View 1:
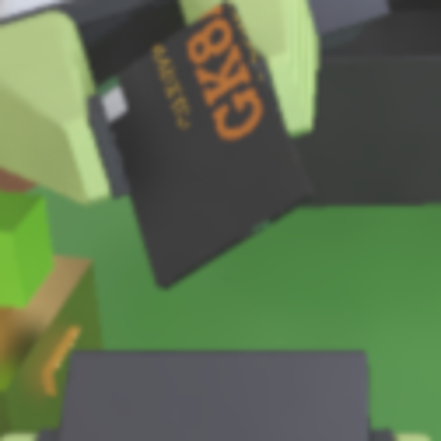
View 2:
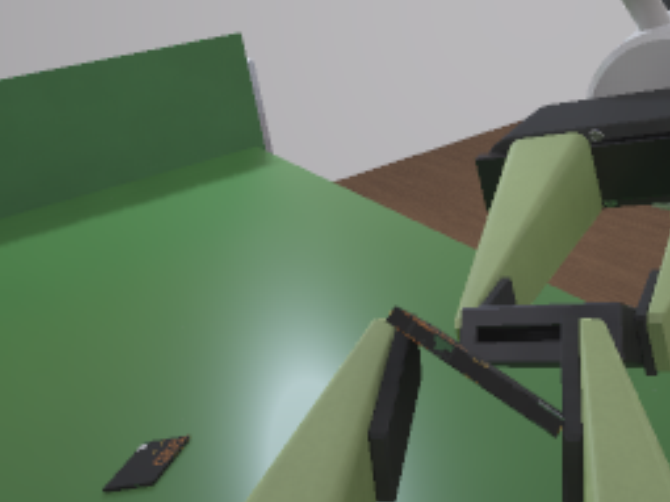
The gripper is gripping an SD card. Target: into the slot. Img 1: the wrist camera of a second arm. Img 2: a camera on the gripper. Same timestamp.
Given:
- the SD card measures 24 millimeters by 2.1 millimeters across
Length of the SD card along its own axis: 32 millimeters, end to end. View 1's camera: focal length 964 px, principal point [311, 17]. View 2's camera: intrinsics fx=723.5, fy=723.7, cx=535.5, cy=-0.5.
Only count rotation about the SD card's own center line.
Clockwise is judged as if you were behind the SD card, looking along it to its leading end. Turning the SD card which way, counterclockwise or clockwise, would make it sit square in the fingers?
counterclockwise
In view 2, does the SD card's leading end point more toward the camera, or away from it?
away
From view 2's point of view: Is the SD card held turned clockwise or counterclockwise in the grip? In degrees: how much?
clockwise, 30°
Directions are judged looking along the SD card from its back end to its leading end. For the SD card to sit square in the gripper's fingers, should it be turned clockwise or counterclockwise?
counterclockwise
